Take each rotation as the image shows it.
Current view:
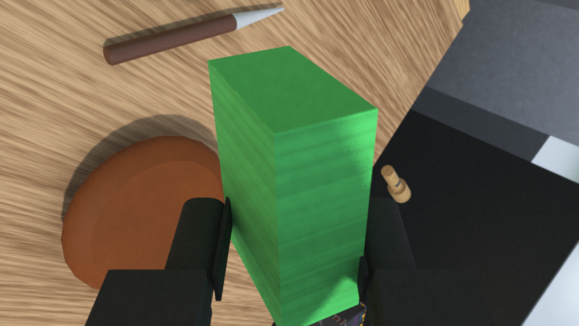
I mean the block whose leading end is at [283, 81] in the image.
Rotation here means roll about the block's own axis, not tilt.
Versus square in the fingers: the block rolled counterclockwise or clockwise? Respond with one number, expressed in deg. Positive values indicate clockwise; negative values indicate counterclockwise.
-25
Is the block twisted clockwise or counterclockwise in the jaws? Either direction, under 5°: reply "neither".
Counterclockwise
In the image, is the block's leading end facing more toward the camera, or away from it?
Toward
